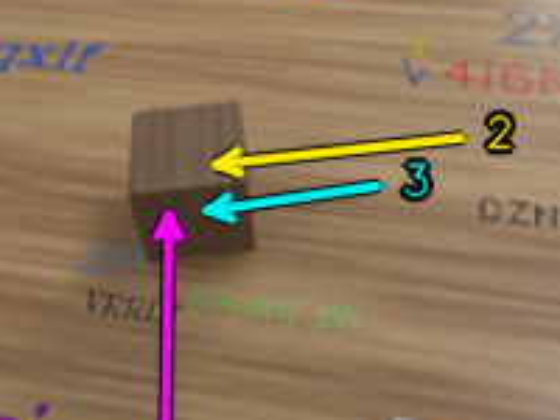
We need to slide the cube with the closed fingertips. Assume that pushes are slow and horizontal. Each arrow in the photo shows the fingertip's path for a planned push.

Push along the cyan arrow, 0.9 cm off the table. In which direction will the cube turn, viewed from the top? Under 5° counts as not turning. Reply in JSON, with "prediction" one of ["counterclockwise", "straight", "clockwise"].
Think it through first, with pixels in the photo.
The push goes from (377, 186) to (208, 210).
In the photo, it goes mostly left.
The center of mass is at (194, 181). Projected to the push's height, it's at (196, 189).
The push's line passes below the center of mass.
Pushing left, below the center of mass, turns it clockwise.
Answer: {"prediction": "clockwise"}
